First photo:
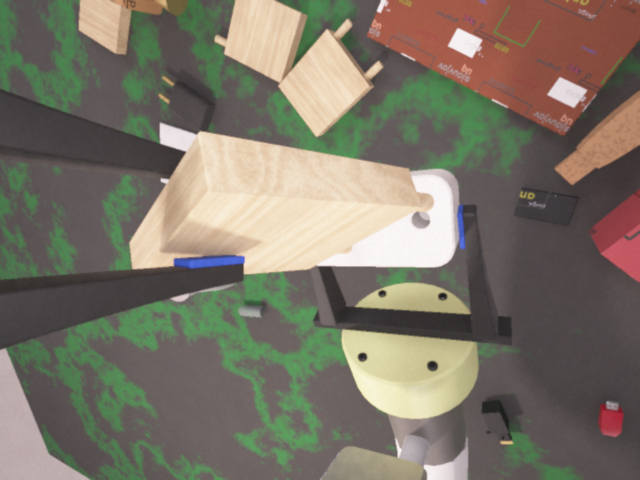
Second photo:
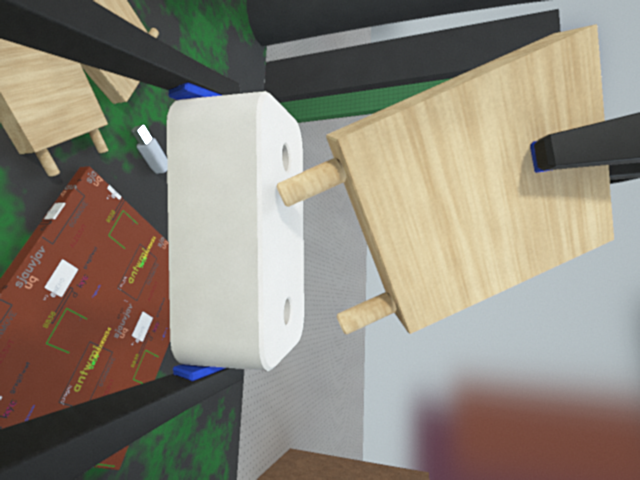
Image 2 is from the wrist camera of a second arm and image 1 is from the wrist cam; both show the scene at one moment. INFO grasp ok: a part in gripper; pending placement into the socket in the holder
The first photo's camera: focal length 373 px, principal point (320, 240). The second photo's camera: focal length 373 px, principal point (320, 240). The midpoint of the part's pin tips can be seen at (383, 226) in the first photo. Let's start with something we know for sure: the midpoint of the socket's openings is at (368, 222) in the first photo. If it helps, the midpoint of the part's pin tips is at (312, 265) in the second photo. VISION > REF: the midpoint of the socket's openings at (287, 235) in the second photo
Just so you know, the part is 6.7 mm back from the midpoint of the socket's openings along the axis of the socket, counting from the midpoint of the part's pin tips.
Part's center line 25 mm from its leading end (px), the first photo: (331, 225)
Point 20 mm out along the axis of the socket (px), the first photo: (350, 235)
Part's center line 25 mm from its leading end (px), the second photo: (402, 225)
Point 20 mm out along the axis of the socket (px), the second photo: (365, 234)
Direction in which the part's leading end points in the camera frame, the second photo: [-0.91, 0.41, -0.03]
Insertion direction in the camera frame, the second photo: [-0.98, 0.00, 0.22]
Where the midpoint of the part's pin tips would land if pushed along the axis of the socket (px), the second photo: (287, 265)
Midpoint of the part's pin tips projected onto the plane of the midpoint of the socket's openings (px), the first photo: (388, 222)
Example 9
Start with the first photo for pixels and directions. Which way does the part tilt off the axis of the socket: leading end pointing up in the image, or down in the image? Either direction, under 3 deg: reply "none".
Down
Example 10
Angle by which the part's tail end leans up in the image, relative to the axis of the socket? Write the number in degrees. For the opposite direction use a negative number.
10.0
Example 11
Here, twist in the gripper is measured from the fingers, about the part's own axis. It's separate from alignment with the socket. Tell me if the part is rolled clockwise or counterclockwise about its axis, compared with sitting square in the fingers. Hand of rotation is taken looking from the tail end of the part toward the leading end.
Counterclockwise
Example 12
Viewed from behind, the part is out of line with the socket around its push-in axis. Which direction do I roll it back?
Clockwise
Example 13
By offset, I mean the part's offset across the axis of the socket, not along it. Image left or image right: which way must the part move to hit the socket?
Image left
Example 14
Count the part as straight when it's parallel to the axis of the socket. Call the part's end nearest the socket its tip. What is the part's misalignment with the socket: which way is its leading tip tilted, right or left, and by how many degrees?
Right, 25.7 degrees
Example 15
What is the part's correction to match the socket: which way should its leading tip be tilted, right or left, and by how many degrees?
Left, 25.7 degrees
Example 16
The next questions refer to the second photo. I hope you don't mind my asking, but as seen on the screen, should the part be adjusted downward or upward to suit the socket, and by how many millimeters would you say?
Upward, 7.8 mm
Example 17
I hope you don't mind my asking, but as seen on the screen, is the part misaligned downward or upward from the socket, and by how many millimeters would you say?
Downward, 7.8 mm
